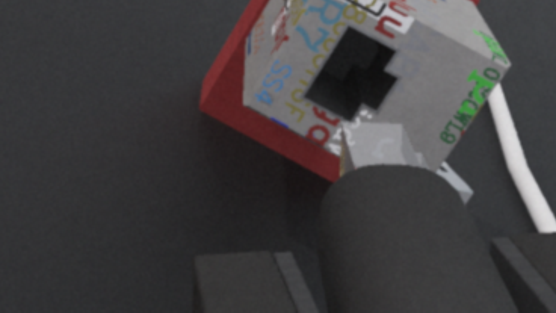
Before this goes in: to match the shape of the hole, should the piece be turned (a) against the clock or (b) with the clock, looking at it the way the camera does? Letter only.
b
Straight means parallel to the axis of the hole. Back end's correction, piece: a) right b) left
b
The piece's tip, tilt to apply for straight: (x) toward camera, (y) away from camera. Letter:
x
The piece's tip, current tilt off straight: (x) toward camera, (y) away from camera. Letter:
y
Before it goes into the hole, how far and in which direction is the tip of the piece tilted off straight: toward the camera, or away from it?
3° away from the camera
